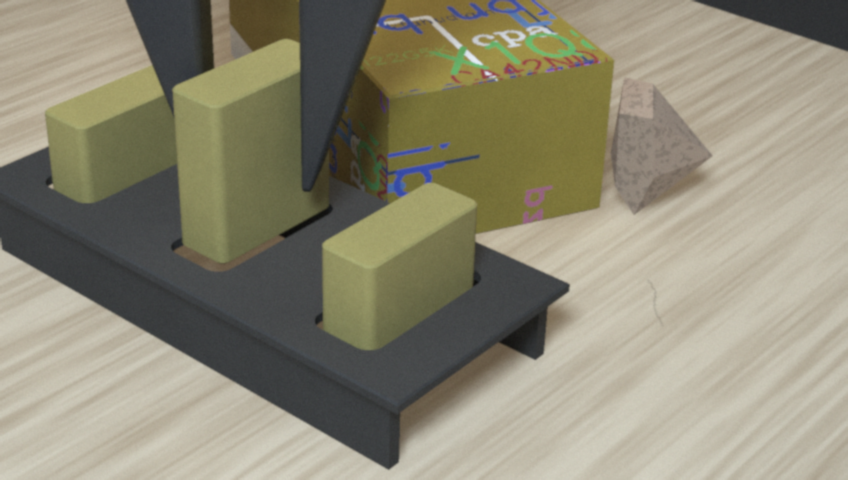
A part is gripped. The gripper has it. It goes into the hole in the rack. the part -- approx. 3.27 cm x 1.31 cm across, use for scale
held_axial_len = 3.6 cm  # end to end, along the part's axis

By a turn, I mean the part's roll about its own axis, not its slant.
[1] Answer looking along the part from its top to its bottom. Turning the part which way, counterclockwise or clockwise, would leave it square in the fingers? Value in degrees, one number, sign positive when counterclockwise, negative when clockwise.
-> 30
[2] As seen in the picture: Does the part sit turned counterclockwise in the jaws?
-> No
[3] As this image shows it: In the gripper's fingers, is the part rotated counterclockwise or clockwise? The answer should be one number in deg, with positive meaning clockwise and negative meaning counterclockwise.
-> 30
